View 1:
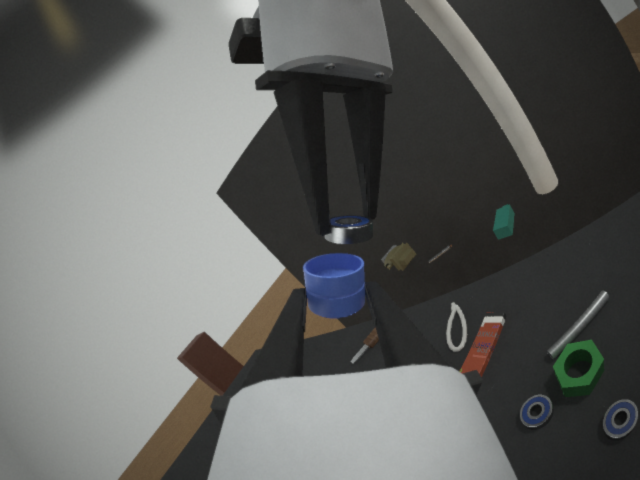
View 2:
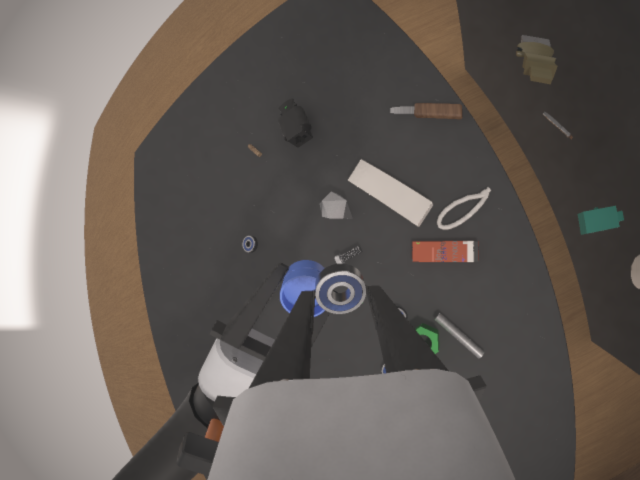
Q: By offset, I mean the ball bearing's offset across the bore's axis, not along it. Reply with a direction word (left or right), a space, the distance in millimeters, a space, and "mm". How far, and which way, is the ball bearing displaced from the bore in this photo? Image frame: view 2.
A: right 20.6 mm

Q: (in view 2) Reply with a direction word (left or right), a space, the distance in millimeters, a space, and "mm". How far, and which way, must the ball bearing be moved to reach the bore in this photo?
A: left 20.6 mm

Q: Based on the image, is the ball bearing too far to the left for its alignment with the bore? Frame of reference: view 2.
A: No

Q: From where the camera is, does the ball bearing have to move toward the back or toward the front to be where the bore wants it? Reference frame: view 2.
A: back
